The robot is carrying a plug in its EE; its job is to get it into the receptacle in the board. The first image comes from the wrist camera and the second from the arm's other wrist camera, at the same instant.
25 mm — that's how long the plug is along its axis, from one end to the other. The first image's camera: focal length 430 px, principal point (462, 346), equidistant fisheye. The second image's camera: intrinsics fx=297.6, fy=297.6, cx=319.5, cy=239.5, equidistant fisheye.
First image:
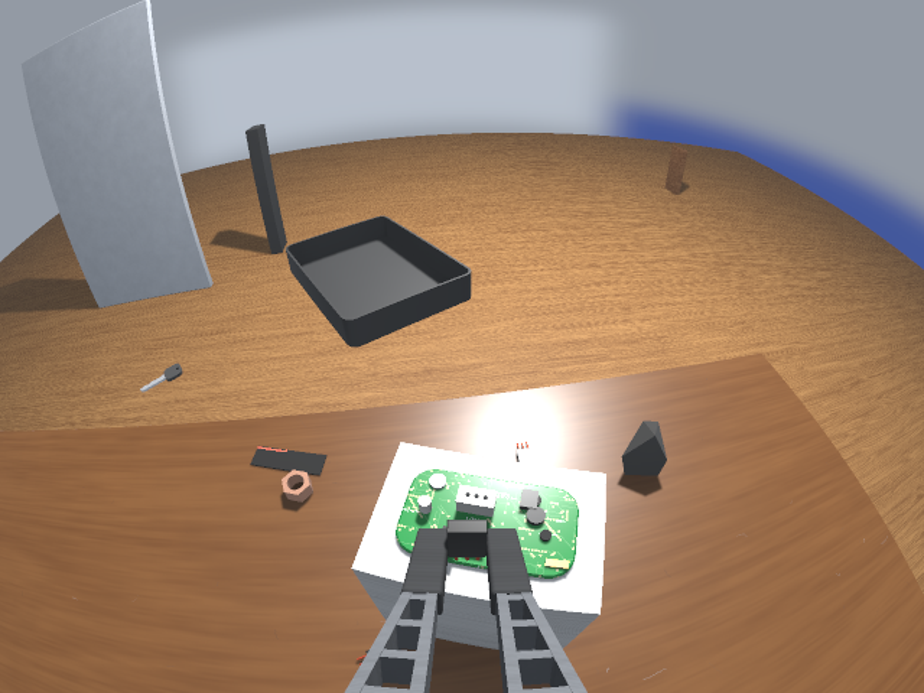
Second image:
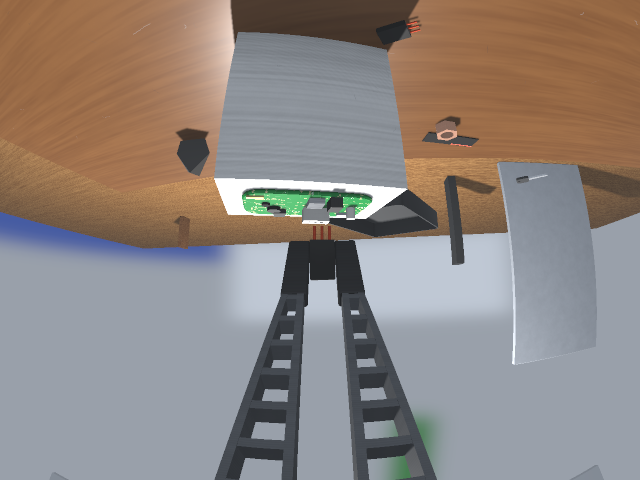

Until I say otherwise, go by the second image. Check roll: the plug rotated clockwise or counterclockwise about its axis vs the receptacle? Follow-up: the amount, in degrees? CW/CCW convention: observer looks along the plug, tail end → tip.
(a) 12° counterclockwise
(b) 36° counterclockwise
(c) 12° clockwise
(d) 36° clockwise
a

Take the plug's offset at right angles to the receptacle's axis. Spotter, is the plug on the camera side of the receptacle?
Yes

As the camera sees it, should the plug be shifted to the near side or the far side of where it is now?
the far side

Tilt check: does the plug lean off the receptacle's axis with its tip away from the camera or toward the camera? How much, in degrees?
0°
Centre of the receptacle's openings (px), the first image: (476, 496)
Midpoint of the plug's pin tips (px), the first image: (467, 558)
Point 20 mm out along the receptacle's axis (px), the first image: (477, 467)
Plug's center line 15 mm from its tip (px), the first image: (467, 540)
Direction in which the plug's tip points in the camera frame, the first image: [0.01, 0.77, 0.64]
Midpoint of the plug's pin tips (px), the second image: (321, 226)
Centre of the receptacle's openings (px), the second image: (315, 222)
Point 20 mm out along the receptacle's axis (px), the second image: (315, 256)
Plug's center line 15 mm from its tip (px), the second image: (322, 257)
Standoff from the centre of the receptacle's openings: 9.1 mm
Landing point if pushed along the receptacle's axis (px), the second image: (321, 207)
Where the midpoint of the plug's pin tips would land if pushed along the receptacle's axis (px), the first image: (467, 568)

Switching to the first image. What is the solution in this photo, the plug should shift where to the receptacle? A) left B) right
B

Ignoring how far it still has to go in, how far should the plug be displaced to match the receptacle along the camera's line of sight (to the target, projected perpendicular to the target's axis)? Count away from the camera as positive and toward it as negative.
+30.4 mm

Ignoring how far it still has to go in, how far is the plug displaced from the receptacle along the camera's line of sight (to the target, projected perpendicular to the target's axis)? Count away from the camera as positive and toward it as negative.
-30.4 mm
